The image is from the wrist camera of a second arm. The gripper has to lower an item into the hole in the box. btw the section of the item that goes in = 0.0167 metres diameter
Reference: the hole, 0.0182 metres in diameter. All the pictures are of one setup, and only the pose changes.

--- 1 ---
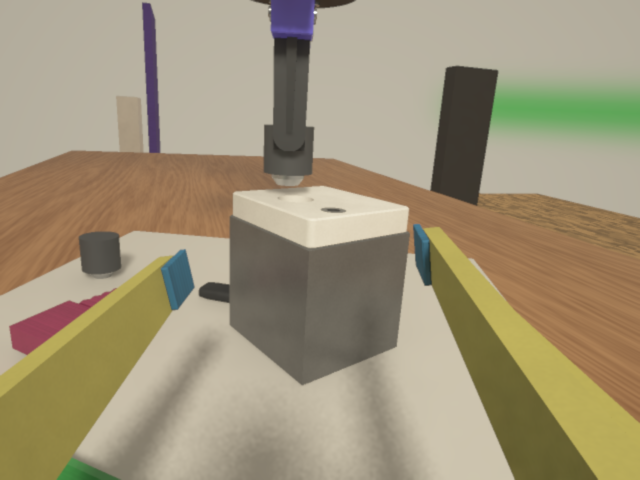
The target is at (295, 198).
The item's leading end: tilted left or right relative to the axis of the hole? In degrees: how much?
0 deg

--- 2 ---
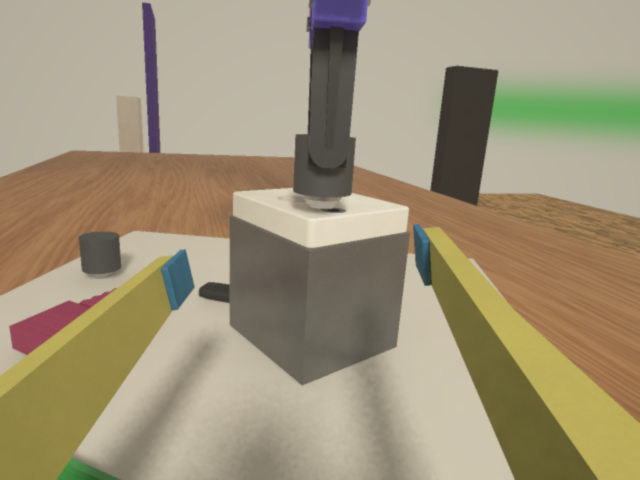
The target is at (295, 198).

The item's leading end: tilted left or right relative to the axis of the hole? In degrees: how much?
0 deg
